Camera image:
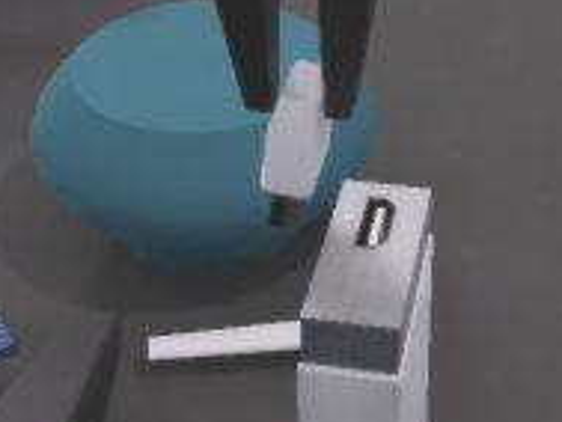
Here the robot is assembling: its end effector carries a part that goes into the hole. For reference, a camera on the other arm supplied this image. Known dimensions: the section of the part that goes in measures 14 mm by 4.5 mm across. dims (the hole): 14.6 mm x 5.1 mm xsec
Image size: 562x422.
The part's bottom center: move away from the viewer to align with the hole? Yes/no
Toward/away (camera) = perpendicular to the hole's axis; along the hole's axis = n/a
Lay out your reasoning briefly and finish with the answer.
Bottom at [288, 206], hole at [376, 222]
Gap along the axis ≈ 0.4 mm
Pushed straight in, it lands at [288, 208]
Its miss has a component of 15.1 px away from the viewer
Scale that way ≈ 3.23 px/mm
Offset = 15.1 / 3.23 = 4.7 mm
=> no
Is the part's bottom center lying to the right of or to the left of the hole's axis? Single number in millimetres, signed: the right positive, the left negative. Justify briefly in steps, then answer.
Bottom at [288, 206], hole at [376, 222]
Gap along the axis ≈ 0.4 mm
Pushed straight in, it lands at [288, 208]
Its miss has a component of 88.0 px to the left
Scale that way ≈ 5.32 px/mm
Offset = 88.0 / 5.32 = 16.5 mm
=> -16.5
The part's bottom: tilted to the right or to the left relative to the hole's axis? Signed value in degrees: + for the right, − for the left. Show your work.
Bottom at [288, 206]
20 mm back along its center line: [301, 119]
If it were straight, that would be at [286, 116]
The difference has a component of 15.0 px to the right
At about 5.47 px/mm, that's 15.0 / 5.47 = 2.7 mm
Its upper end leans asin(2.7 / 20) = 8° that way, so its bottom points to the left
=> -8
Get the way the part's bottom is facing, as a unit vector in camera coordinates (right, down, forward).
[-0.14, 0.88, 0.45]
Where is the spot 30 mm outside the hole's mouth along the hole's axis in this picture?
[378, 84]
